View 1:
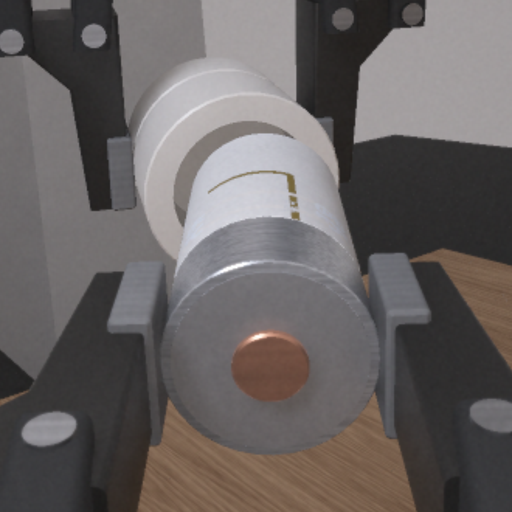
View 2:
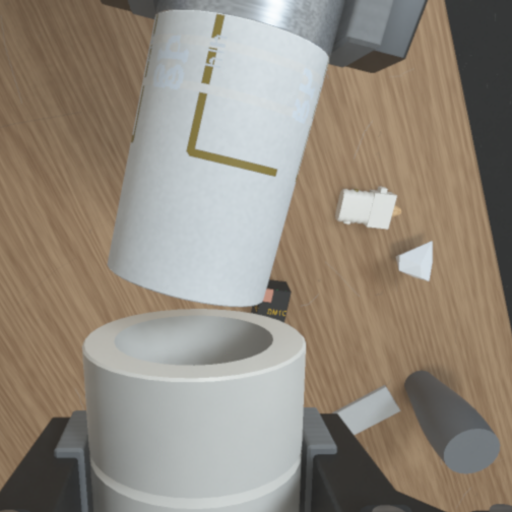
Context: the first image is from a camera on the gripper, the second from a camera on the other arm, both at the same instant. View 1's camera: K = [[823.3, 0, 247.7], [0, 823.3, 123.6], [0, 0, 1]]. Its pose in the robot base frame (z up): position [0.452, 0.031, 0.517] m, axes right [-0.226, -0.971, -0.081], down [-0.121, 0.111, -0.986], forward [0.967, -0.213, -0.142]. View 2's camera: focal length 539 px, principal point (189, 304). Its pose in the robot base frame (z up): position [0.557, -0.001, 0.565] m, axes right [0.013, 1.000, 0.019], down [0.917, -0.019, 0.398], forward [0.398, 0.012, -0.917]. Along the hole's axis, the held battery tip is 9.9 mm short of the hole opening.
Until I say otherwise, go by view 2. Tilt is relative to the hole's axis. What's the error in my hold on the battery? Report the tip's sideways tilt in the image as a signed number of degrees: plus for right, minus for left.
-14°

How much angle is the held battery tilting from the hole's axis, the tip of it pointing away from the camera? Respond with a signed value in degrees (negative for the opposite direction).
0

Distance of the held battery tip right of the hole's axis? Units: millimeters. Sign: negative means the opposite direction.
-1

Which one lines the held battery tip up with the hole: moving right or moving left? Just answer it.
Right

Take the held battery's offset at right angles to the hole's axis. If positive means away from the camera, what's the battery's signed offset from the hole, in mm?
-1 mm

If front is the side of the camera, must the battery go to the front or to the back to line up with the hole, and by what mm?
To the back, 1 mm.
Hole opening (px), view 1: (244, 190)
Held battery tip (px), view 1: (264, 203)
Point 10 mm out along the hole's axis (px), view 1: (258, 210)
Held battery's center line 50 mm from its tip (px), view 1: (270, 363)
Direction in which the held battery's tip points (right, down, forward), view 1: [0.01, -0.28, 0.96]
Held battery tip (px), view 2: (185, 281)
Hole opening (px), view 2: (193, 336)
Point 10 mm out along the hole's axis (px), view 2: (192, 279)
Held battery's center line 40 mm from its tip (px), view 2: (246, 19)
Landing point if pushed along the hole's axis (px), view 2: (186, 338)
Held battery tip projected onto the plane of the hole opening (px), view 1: (251, 184)

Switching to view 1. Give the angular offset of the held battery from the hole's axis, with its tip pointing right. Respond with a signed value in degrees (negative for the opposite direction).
+14

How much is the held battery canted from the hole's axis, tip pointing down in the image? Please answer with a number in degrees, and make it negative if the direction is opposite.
0

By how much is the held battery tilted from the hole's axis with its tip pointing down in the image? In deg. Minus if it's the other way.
0
